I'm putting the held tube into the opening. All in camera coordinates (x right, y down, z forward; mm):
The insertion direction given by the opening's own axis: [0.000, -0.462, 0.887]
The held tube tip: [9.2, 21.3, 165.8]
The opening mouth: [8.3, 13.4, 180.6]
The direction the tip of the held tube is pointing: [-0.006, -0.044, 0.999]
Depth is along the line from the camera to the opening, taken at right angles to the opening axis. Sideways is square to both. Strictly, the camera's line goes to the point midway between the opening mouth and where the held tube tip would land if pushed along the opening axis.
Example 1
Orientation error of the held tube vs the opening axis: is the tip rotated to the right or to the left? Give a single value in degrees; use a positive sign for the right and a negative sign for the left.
-2.5
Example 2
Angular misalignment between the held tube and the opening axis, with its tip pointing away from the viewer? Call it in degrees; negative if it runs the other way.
24.9
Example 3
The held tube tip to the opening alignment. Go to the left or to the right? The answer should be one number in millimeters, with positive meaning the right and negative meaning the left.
-1.0
